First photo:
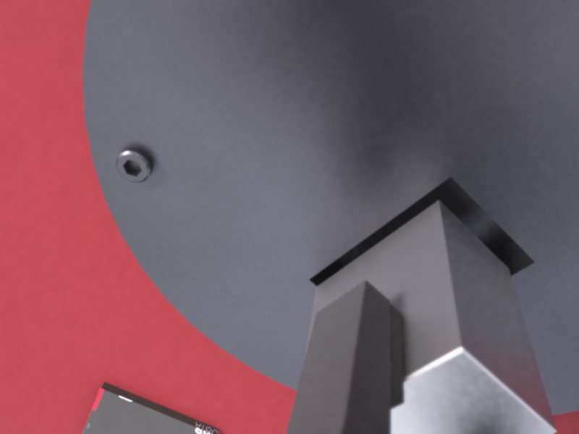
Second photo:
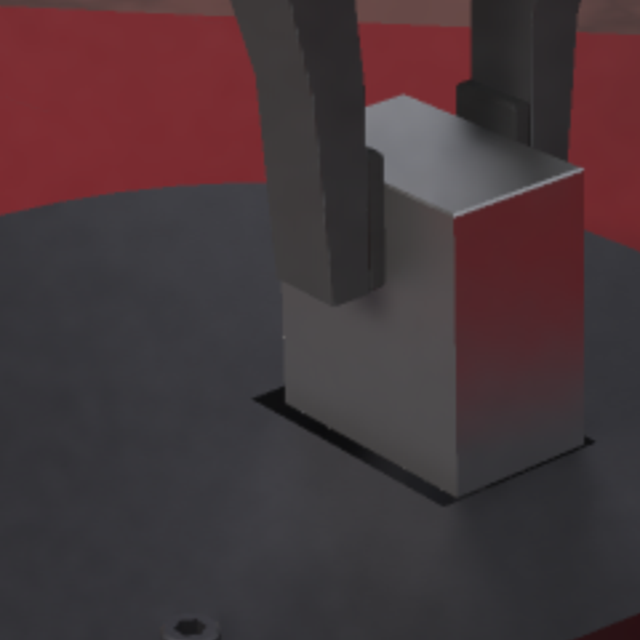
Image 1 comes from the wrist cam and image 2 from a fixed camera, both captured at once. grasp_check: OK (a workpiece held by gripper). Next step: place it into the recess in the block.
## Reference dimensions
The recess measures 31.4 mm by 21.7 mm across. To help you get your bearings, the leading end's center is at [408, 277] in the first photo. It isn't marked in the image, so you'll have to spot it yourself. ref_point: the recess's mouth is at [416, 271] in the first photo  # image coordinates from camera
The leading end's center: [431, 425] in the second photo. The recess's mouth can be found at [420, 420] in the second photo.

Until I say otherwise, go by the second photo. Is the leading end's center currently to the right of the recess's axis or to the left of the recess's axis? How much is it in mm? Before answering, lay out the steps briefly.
Leading end at [431, 425], recess at [420, 420]
Gap along the axis ≈ 0.2 mm
Pushed straight in, it lands at [431, 426]
Its miss has a component of 11.4 px right
Scale that way ≈ 9.35 px/mm
Offset = 11.4 / 9.35 = 1.2 mm
Final answer: Right, 1.2 mm

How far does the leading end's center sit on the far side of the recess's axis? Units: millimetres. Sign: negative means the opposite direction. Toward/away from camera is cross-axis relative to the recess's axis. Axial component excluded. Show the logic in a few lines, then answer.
The second photo: leading end at [431, 425], recess at [420, 420]
The first photo: leading end at [408, 277], recess at [416, 271]
Let g be the gap along the axis, d the offset away from the second photo's camera, and s the offset to the right in the second photo
s ≈ 1.2 mm
In the second photo it looks -0.5 mm out along the axis: 0.89 g + 0.46 d = -0.5
In the first photo it looks -1.5 mm across the axis (right is positive): 1.0 d - 0.08 s = -1.5
Solving: g = 0.2 mm, d = -1.4 mm
Final answer: -1.4
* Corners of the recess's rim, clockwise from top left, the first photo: [308, 279], [450, 176], [535, 262], [389, 346]
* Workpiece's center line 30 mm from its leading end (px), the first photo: [416, 424]
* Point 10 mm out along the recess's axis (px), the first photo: [419, 310]
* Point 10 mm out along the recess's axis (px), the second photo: [419, 336]
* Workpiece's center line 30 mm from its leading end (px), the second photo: [428, 168]
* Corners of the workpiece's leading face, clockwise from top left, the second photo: [285, 404], [408, 356], [583, 446], [457, 500]
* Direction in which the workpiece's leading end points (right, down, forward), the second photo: [0.06, 0.95, 0.30]
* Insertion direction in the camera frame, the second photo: [0.06, 0.95, 0.30]
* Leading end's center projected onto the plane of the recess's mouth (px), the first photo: [408, 276]
